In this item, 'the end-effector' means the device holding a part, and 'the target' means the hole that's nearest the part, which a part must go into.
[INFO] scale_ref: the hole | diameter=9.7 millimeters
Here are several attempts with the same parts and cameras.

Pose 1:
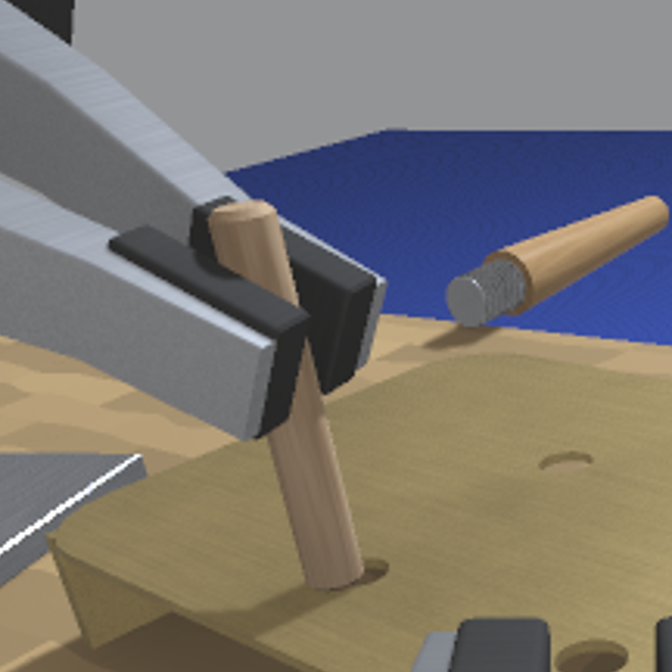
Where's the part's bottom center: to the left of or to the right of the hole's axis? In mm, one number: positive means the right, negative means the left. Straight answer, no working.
-3

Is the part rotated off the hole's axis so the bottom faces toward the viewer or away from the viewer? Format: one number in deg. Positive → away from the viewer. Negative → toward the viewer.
-1

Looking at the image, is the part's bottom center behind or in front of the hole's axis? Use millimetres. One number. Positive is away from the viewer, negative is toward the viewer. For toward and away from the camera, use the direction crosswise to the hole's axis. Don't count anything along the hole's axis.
-2

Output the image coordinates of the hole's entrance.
(357, 572)

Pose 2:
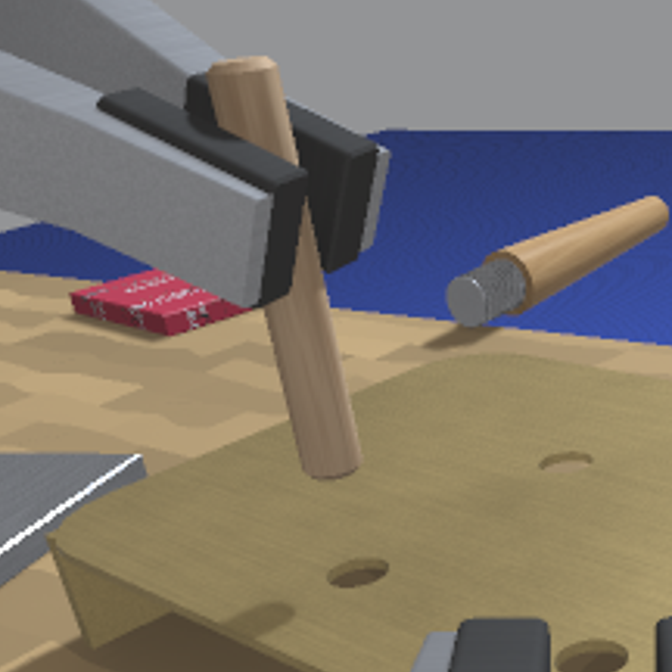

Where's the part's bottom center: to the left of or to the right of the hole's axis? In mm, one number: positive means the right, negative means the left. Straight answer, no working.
0

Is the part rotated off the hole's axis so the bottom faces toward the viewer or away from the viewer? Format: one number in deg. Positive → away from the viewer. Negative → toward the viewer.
0

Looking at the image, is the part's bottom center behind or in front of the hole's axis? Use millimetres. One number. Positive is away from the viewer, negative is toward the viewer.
0

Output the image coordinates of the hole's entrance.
(357, 572)

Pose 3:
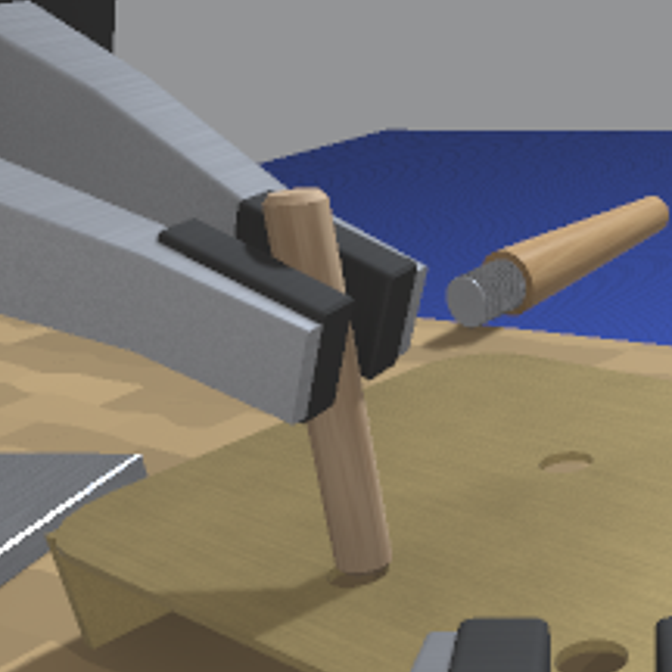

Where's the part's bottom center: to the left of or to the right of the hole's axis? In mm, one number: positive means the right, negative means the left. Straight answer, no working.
1

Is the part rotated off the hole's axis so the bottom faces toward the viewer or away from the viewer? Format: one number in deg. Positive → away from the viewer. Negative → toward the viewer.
-3

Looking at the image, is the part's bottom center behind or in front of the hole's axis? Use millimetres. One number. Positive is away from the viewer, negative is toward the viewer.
1

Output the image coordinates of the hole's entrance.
(357, 572)

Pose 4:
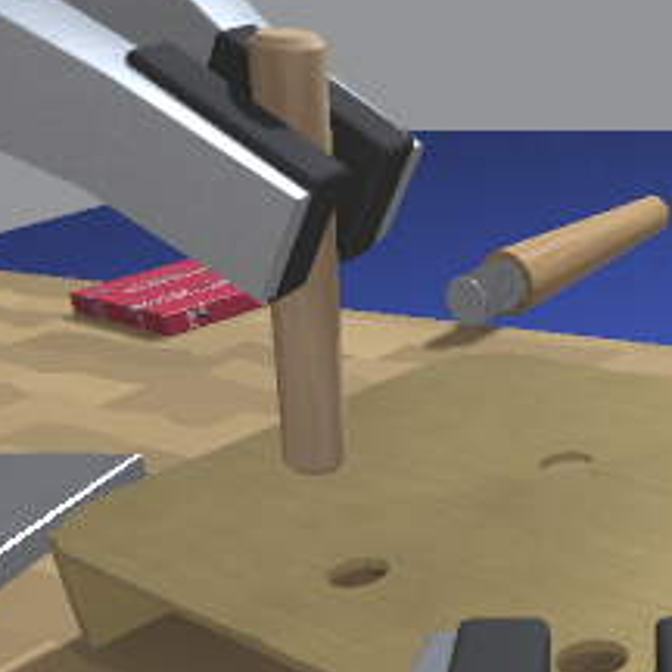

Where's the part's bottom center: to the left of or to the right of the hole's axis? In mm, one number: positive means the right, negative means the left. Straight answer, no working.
-2

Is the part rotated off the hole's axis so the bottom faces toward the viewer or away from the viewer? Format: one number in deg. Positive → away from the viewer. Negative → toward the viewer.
7

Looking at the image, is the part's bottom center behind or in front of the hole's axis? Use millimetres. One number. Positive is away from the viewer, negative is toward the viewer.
-6

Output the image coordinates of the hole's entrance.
(357, 572)

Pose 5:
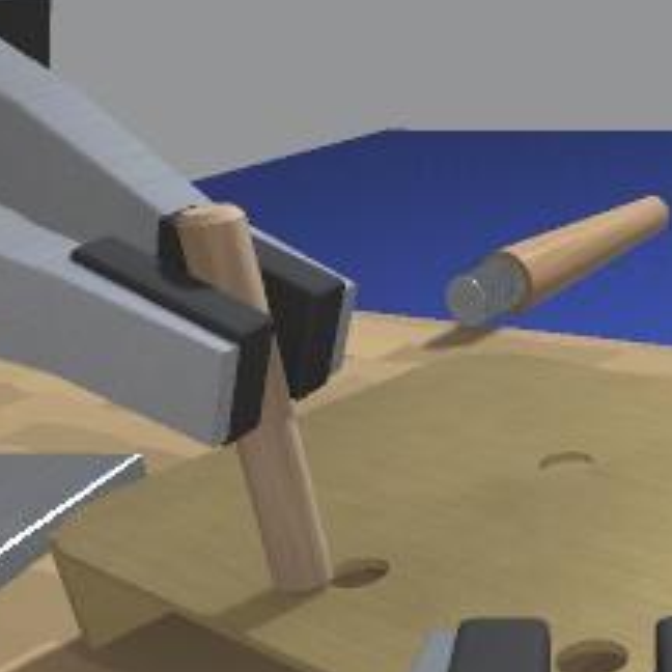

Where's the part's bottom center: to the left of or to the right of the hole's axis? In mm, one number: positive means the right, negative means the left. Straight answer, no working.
-8

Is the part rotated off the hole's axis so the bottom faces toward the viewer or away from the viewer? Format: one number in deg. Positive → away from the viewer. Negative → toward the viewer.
0

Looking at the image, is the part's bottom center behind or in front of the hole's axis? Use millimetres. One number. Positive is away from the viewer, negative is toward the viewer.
-1

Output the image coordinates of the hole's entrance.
(357, 572)

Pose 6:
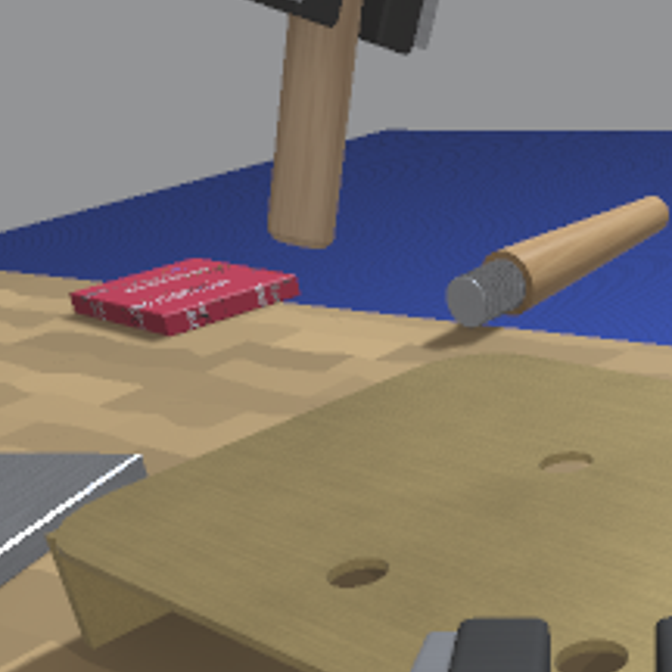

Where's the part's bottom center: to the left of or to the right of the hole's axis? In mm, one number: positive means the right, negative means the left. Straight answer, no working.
2

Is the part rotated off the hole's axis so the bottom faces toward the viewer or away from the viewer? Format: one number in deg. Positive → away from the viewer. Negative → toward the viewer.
-5

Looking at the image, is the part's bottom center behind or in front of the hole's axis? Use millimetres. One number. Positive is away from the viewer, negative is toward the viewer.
3

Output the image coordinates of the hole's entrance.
(357, 572)

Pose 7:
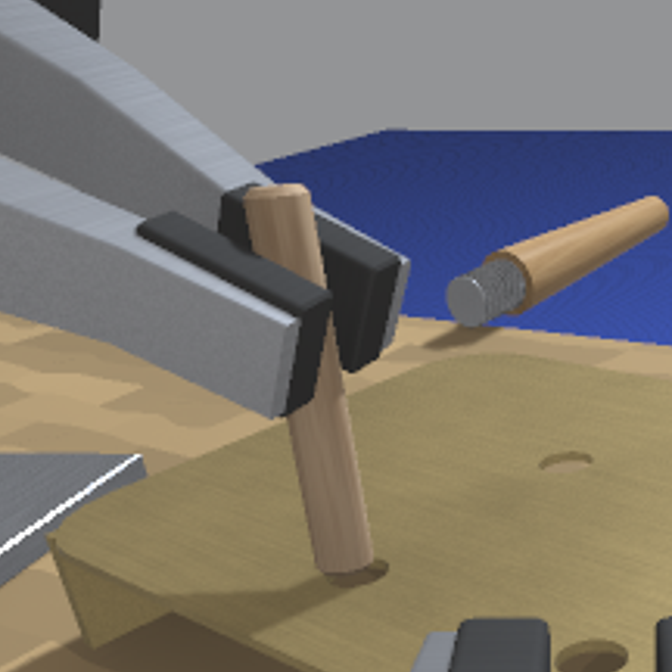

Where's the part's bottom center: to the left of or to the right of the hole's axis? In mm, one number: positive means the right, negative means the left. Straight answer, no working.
-2

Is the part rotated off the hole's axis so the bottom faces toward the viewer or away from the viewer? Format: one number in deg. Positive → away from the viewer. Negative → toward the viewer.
-6

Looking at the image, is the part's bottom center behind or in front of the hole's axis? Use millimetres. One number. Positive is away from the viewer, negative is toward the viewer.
-1

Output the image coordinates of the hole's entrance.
(357, 572)
